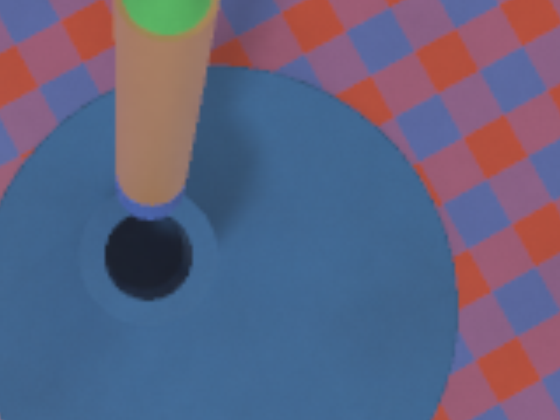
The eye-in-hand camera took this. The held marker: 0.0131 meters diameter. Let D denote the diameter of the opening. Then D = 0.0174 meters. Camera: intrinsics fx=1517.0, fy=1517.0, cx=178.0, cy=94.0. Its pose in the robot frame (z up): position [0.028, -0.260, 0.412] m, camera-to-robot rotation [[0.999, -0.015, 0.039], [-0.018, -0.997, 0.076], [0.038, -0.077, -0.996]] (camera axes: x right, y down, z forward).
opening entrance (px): (148, 255)
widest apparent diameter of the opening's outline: 89 px
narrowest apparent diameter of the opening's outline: 88 px
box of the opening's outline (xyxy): [104, 211, 192, 300]
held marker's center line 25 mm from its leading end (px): (152, 156)
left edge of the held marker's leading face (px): (121, 187)
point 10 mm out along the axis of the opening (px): (149, 257)

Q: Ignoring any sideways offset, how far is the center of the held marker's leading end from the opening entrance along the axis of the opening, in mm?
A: Unclear from nearly end-on: about 0 to 26 mm. A look from the side would settle it.
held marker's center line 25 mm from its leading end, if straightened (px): (153, 185)
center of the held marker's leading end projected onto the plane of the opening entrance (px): (149, 187)

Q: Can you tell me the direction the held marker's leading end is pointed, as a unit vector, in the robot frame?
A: [0.00, -0.20, -0.98]

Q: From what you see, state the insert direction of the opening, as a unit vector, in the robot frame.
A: [0.00, 0.00, -1.00]

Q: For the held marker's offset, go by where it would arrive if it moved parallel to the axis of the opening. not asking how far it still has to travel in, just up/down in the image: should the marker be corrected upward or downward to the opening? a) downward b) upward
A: a

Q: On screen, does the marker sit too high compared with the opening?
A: Yes

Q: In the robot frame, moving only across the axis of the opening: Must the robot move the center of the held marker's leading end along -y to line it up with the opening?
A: yes

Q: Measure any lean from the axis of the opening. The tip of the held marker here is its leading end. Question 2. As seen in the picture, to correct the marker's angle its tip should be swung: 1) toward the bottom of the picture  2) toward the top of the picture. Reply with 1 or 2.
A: 2

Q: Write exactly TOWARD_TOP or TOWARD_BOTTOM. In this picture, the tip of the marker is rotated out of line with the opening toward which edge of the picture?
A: TOWARD_BOTTOM

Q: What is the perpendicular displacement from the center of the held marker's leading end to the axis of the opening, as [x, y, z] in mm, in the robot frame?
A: [-0.4, -13.3, 0.0]
